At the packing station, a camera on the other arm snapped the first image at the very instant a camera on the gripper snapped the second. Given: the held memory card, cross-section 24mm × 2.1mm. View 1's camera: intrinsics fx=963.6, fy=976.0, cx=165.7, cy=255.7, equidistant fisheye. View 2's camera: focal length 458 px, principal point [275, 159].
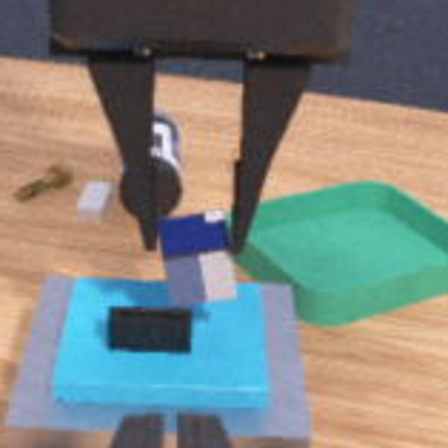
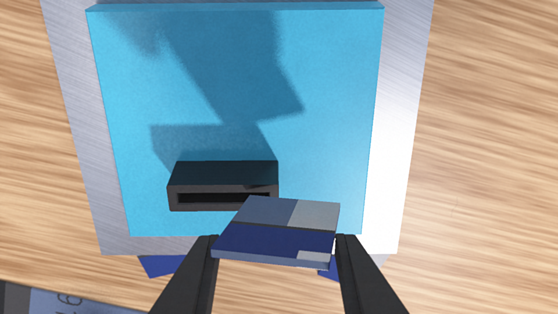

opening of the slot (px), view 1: [150, 313]
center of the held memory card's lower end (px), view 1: [204, 301]
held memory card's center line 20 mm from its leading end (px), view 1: [195, 248]
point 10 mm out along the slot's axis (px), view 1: [150, 289]
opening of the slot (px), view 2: [223, 198]
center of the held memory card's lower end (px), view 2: [294, 202]
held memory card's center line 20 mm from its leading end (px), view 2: [279, 234]
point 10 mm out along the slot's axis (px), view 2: [219, 220]
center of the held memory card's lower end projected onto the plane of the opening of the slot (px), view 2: [293, 192]
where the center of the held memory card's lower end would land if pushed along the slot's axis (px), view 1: [203, 313]
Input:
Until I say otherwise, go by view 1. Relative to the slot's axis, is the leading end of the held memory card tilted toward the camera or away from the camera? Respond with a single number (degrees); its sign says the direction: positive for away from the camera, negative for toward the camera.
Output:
-13
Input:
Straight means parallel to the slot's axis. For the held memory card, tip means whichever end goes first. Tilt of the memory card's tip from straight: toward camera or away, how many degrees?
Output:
Toward, 13°
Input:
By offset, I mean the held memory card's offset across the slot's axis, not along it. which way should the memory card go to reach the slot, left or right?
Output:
left
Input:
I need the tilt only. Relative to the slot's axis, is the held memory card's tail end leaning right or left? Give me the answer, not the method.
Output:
left
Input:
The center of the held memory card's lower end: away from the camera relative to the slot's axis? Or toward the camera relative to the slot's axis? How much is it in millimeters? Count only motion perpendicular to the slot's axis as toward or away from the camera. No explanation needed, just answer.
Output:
1 mm away
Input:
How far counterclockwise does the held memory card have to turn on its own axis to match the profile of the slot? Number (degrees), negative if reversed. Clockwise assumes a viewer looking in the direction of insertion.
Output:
0
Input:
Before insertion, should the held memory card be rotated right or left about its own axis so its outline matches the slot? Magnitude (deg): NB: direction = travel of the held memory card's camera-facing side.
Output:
0°
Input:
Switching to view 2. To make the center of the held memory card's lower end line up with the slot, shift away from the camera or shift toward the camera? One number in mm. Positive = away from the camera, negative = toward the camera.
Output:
3
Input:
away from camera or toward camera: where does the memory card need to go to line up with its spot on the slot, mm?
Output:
away from camera, 3 mm
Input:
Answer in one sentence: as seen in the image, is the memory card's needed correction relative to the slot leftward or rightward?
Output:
Its needed correction is leftward.
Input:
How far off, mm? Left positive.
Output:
-19 mm
